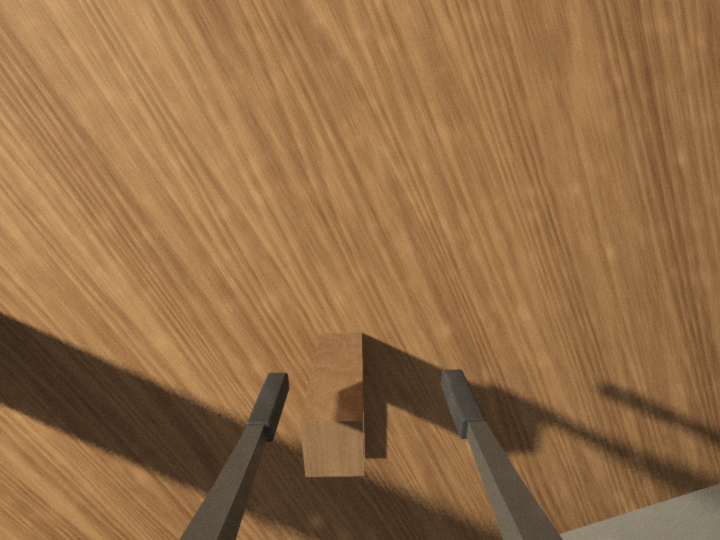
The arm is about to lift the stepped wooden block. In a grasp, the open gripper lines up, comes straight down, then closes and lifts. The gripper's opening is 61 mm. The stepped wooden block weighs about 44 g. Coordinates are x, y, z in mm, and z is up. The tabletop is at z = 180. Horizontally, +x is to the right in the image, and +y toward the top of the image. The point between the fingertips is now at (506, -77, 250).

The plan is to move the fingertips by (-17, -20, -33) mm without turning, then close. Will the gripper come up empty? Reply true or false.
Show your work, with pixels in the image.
Open fingertips: (271, 371) and (389, 369)
Their height above the table: 36 mm
Way in: clear.
The fingers overlap it by 36 mm from their tips.
Width at the pads: 25 mm
Once gripped, the pads press on it head-on.
Weight: about 44 g
Center of mass: (340, 399), 25 mm horizontally from the middle of where it's gripped
The pads can hold that.
Answer: false

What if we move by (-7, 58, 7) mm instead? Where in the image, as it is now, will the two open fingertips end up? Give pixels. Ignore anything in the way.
(250, 243) and (439, 239)

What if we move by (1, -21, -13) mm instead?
(301, 401) and (433, 398)

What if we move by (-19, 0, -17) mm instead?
(253, 357) and (389, 354)

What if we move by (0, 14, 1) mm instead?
(286, 350) and (444, 347)

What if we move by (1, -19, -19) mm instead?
(301, 390) and (430, 387)

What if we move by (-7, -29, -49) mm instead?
(297, 369) and (404, 367)

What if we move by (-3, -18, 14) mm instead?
(277, 445) and (439, 442)

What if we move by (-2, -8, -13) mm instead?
(291, 378) and (427, 375)
